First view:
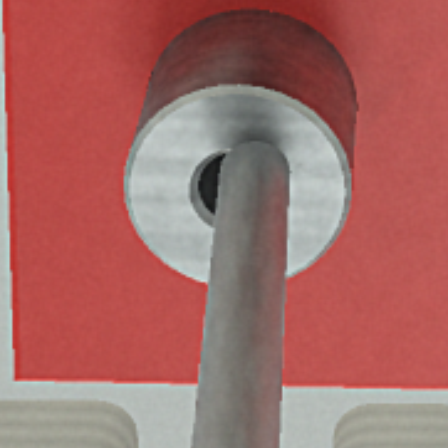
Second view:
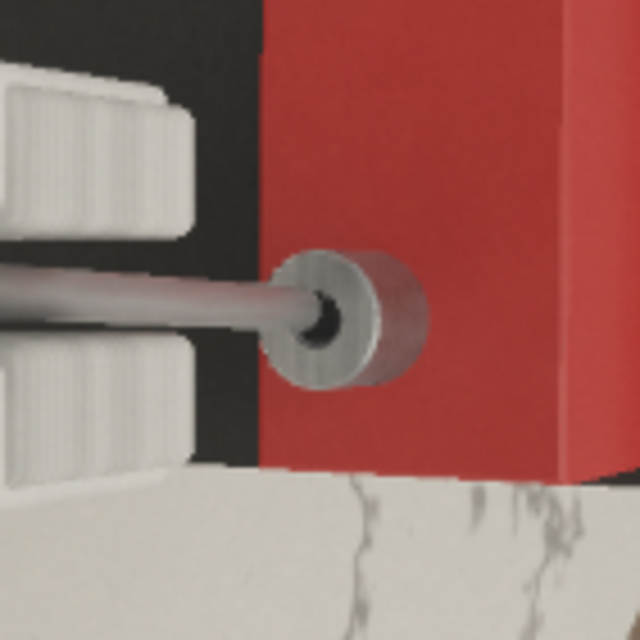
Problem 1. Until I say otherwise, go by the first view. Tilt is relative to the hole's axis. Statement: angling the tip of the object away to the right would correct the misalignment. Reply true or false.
true
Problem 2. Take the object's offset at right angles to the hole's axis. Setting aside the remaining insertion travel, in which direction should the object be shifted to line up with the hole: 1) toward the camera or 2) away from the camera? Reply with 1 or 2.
2
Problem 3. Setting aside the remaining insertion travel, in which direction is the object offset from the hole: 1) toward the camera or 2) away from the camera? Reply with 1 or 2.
1
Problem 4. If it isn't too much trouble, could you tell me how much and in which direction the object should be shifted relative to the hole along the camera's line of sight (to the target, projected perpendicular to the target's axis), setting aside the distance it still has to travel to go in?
1.6 mm away from the camera
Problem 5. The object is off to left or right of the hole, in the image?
Right
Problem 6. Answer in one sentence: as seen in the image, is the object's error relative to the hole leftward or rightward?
Its error is rightward.
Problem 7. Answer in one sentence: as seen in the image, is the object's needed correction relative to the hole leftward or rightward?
Its needed correction is leftward.
